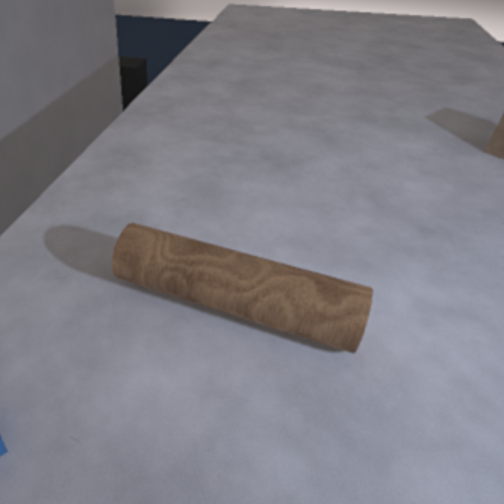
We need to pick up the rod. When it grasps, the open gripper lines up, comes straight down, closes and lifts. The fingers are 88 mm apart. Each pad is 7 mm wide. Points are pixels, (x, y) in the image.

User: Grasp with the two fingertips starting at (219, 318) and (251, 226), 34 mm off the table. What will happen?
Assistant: It slips out of the fingers as they lift.
